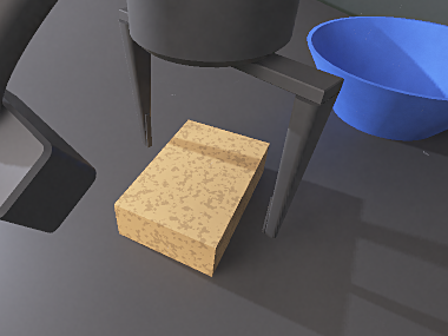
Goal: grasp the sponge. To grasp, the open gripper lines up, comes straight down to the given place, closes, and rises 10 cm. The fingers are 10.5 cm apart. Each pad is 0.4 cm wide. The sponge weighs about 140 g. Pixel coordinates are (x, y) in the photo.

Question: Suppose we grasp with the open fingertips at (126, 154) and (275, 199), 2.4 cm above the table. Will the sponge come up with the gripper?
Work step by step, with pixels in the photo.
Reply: Way in: clear.
The fingers overlap it by 0.4 cm from their tips.
Width at the pads: 6.4 cm
Once gripped, the pads press on it head-on.
Weight: about 140 g
Center of mass: (198, 186), 0.2 cm horizontally from the middle of where it's gripped
The pads can hold that.
Answer: Yes.
